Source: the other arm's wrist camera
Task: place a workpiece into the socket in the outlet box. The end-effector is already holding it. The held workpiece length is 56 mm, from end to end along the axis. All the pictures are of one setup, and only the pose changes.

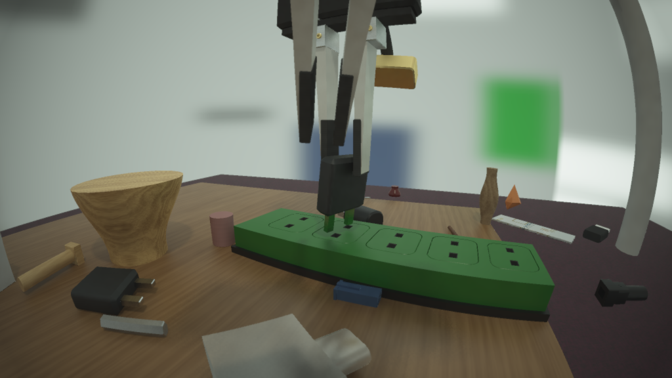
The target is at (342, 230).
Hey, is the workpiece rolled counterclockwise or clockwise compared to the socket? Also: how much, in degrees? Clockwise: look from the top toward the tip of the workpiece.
clockwise, 17.8°
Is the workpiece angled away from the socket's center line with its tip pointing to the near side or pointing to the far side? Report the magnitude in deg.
far side, 6.3°
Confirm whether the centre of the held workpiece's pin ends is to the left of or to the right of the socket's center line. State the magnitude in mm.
left, 2.8 mm

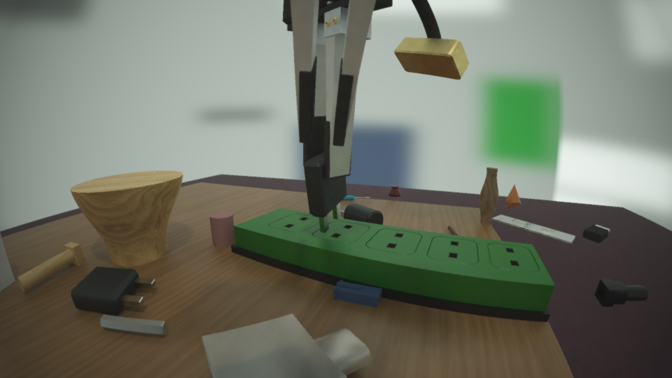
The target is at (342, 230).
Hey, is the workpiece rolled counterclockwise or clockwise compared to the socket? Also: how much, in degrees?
counterclockwise, 1.2°
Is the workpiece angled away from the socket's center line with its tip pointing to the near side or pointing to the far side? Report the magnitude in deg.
far side, 10.0°
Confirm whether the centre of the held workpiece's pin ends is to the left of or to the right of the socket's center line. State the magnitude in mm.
left, 8.6 mm

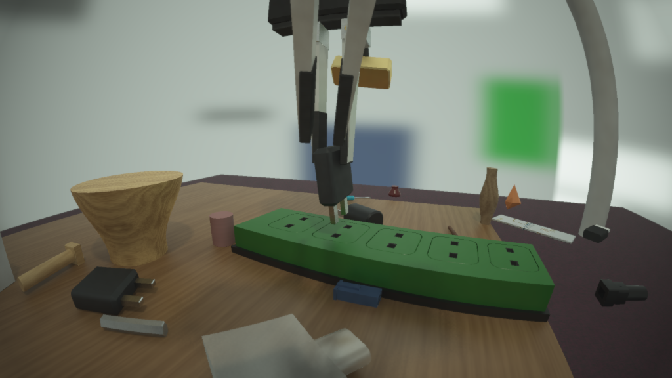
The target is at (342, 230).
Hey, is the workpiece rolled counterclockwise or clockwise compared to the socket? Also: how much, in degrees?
counterclockwise, 4.6°
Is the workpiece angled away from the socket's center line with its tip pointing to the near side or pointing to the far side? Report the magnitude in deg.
far side, 0.7°
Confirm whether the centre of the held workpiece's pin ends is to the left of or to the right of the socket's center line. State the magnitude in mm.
left, 1.8 mm

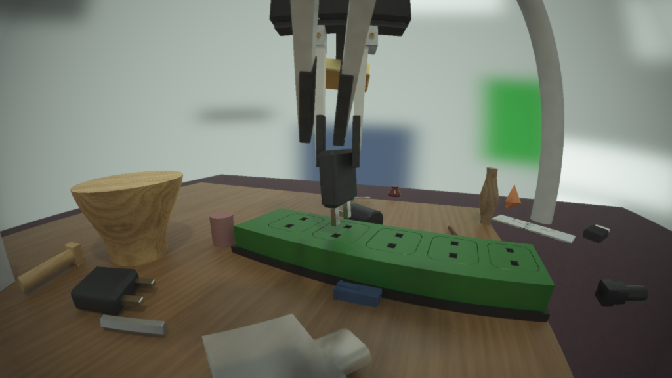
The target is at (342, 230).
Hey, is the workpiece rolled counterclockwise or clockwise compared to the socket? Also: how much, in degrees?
counterclockwise, 0.7°
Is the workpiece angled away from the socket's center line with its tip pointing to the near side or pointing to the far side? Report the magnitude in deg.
near side, 1.9°
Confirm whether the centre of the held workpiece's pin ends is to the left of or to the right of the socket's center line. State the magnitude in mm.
left, 0.4 mm

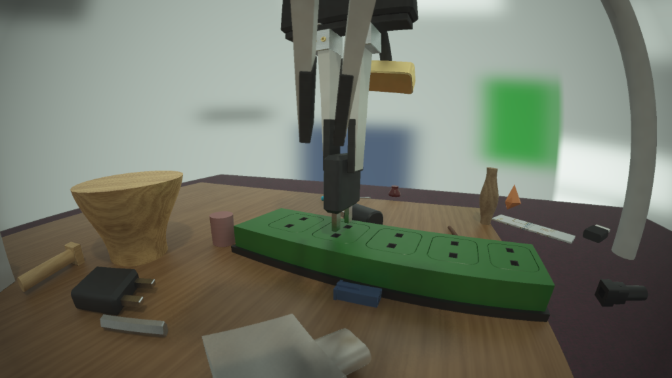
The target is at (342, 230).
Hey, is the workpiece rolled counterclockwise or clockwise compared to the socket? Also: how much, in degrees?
0.0°
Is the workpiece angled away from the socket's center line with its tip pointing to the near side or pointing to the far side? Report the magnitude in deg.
0.0°
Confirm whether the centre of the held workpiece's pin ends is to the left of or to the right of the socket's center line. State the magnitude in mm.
0.0 mm

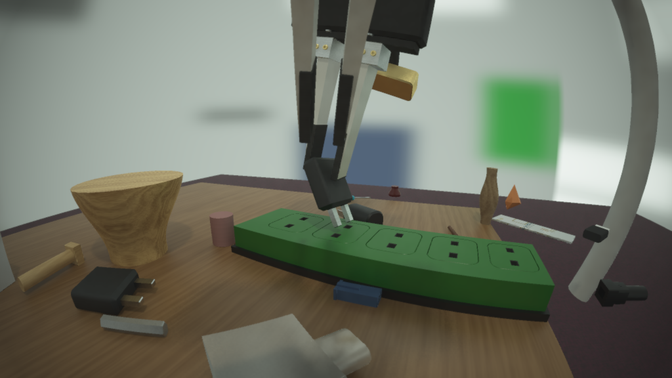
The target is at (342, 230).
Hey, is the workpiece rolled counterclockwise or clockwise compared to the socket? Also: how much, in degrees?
0.0°
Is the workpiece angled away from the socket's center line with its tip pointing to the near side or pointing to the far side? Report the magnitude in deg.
near side, 17.0°
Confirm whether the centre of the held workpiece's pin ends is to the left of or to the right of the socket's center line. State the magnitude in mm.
right, 1.6 mm

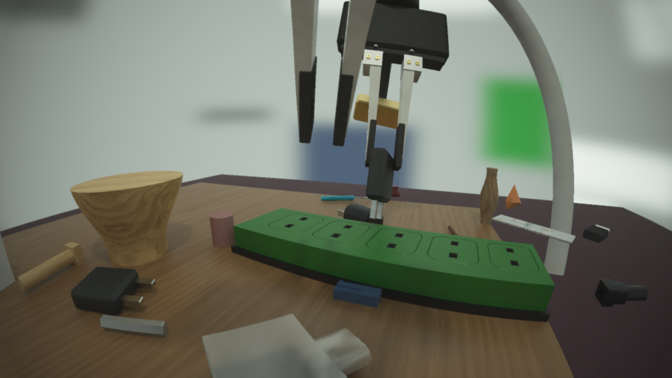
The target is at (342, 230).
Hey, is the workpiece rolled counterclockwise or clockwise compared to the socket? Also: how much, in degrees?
counterclockwise, 3.4°
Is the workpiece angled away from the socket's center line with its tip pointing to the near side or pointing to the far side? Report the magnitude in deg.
near side, 16.4°
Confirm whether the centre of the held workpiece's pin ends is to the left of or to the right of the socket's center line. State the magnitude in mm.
right, 27.1 mm

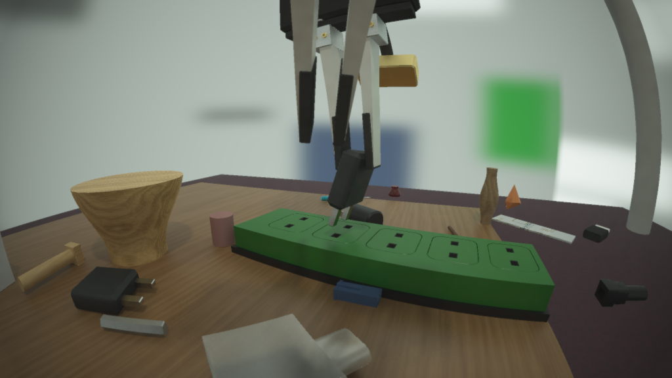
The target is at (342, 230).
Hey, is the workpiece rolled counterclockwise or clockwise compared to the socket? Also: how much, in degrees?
0.0°
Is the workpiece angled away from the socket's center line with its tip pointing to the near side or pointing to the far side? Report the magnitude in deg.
far side, 2.9°
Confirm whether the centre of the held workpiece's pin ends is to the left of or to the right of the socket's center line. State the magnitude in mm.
left, 2.9 mm
